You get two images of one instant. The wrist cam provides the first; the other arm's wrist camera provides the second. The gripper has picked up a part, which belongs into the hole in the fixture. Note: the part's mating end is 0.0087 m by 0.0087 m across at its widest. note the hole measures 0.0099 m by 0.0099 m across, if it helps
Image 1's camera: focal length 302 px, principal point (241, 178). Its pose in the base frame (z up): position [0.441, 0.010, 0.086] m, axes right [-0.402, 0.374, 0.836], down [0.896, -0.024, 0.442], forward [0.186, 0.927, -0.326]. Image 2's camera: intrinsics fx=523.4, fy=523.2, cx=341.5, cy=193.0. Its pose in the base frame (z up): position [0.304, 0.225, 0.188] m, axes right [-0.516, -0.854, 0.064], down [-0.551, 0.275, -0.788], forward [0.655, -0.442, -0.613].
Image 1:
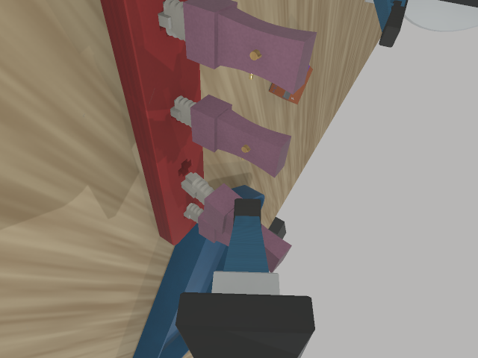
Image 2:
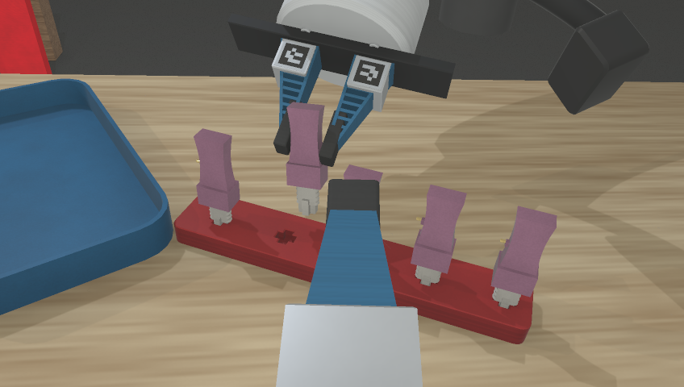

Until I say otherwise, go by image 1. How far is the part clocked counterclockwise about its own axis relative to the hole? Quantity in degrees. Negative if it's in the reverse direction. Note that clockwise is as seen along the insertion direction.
+3
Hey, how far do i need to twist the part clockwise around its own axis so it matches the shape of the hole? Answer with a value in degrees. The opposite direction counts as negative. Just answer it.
+3
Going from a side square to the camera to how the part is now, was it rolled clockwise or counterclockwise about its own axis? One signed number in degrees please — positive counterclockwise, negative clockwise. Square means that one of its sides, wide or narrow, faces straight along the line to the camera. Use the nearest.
-25
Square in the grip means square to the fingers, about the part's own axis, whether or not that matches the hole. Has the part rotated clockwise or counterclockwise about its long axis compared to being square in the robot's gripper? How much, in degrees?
clockwise, 1°
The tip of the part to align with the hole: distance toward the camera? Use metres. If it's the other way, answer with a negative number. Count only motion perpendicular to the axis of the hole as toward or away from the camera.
-0.0120
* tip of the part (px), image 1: (188, 179)
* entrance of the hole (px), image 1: (185, 168)
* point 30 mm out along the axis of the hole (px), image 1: (235, 195)
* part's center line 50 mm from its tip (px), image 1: (273, 253)
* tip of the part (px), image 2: (308, 211)
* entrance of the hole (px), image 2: (285, 236)
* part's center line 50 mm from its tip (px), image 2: (306, 114)
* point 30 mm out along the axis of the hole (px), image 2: (285, 188)
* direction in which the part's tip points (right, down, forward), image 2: [-0.01, 0.88, 0.47]
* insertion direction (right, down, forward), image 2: [-0.06, 0.79, 0.61]
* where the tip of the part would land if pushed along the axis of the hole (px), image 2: (307, 227)
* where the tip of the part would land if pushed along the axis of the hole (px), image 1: (170, 169)
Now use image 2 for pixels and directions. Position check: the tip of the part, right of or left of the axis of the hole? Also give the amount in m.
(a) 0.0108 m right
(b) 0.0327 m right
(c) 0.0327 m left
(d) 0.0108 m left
a
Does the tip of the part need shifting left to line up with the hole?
yes
